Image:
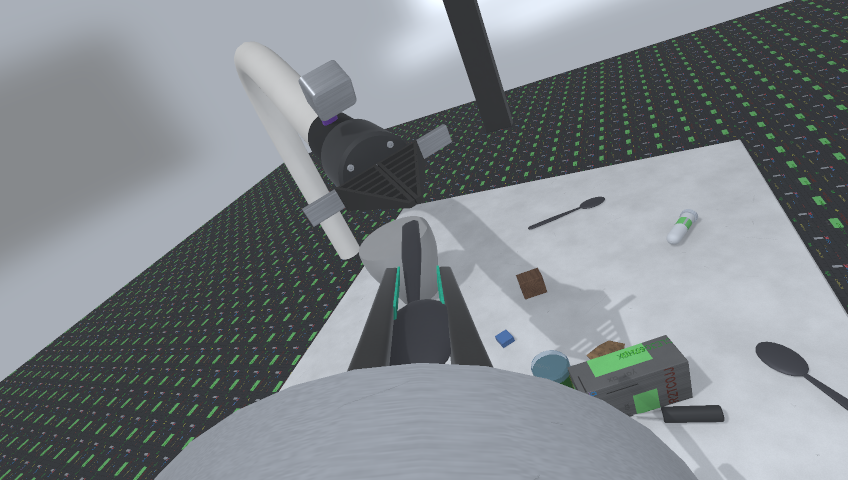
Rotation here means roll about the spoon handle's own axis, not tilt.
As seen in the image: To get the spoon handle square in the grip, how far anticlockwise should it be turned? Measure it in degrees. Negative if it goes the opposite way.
-22
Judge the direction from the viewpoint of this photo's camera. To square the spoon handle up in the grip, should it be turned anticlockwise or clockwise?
clockwise
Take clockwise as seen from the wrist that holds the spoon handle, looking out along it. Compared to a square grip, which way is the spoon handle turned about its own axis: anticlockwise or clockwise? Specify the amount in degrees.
anticlockwise, 22°
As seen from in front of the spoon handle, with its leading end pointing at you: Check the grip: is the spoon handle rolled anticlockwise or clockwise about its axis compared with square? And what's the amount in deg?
clockwise, 22°
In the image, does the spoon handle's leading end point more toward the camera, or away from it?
away
